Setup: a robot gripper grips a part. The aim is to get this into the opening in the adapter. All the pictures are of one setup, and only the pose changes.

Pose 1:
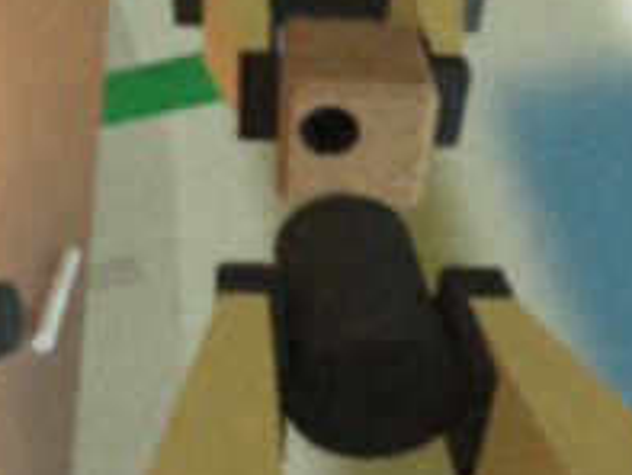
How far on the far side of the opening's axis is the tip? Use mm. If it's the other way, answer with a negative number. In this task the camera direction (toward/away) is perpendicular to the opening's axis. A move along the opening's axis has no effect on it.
+3

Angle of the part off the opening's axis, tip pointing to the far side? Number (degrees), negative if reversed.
+1.6

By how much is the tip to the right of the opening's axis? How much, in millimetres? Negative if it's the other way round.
0

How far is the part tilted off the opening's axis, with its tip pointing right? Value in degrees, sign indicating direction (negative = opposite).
-5.2
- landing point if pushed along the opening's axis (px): (329, 142)

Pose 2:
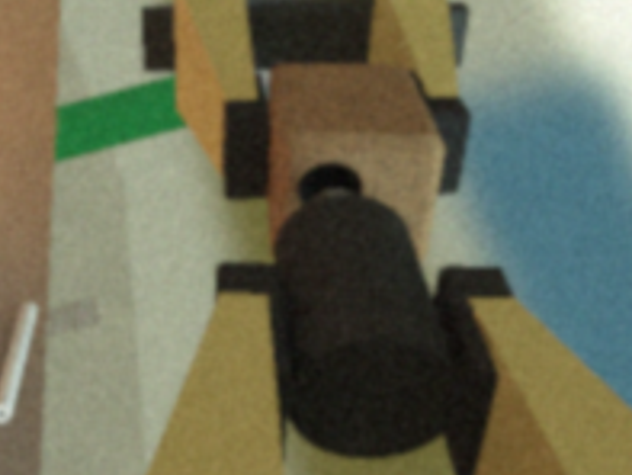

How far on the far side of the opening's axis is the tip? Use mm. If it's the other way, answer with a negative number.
0

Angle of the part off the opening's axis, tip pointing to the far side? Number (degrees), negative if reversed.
0.0

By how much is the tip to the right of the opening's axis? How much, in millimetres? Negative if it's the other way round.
0

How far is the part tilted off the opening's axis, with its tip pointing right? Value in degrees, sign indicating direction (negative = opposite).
0.0
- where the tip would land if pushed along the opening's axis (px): (329, 189)

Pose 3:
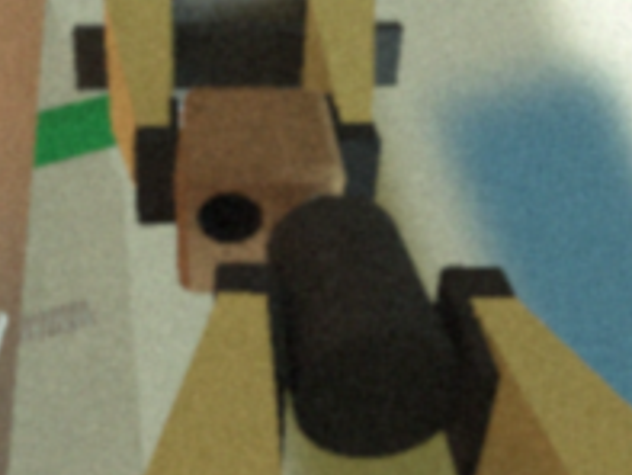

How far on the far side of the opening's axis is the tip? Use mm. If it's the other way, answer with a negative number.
-2

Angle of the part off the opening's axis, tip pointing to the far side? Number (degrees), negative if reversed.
+1.9

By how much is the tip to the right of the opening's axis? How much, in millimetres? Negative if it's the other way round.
+16

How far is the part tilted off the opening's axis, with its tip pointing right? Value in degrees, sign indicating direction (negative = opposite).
-4.9
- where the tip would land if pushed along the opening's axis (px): (319, 204)

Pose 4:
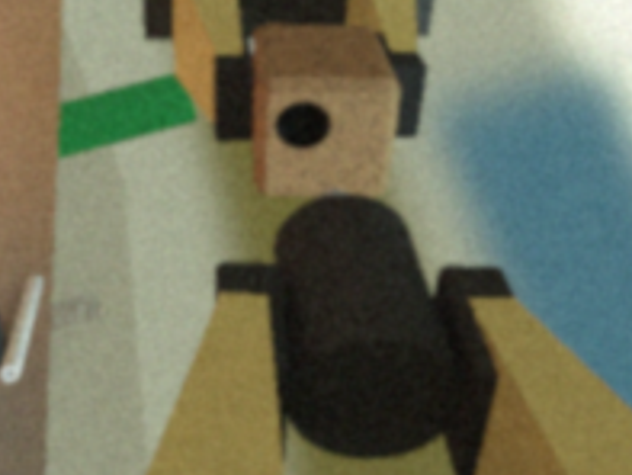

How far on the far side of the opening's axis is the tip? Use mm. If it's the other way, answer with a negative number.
-2

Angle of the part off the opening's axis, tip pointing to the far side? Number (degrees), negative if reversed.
0.0

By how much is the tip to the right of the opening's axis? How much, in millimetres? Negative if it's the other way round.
+3

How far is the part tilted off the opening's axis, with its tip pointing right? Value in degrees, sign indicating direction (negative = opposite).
0.0
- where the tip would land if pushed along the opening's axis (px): (314, 117)

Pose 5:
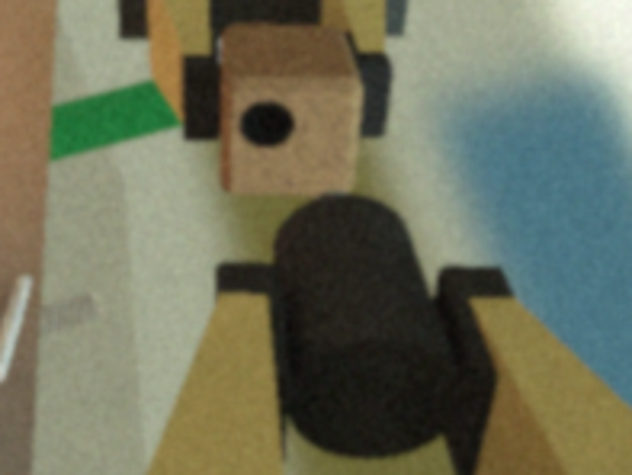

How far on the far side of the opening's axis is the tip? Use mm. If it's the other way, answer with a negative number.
-1

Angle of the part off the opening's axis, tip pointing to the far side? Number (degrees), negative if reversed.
0.0

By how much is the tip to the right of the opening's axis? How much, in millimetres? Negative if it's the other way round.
+10

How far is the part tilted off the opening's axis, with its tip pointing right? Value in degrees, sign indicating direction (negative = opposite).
-0.4
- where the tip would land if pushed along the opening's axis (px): (313, 116)

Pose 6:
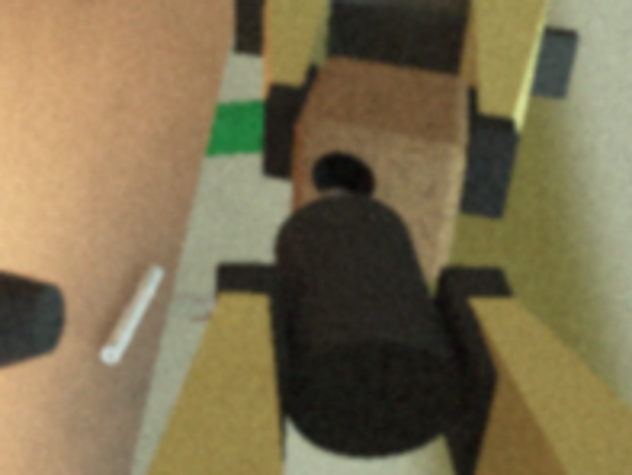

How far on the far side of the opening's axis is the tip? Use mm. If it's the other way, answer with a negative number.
0

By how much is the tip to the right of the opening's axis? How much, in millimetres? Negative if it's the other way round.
0

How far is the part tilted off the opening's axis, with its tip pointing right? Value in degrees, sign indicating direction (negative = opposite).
-18.3
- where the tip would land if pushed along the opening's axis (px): (343, 181)

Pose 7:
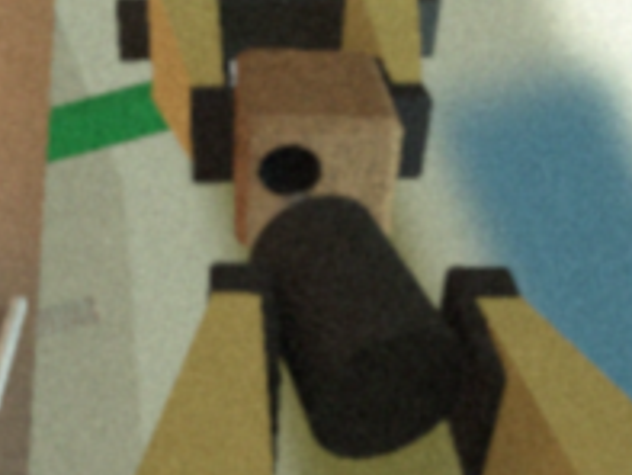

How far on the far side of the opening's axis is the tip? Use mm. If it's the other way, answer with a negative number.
+2

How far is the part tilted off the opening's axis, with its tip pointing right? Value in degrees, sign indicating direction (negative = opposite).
-15.2
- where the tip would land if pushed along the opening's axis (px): (291, 180)
